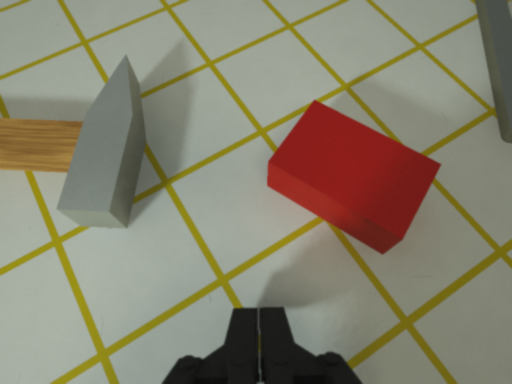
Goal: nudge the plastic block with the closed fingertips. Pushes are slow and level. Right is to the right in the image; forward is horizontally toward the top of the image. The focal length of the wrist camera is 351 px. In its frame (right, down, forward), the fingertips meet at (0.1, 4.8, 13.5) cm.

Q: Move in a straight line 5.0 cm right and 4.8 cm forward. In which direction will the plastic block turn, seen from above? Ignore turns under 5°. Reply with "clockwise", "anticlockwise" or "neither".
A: anticlockwise

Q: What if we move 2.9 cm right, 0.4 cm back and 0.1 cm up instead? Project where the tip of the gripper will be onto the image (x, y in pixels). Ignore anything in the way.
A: (337, 330)

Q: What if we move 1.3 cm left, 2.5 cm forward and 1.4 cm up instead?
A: (225, 244)
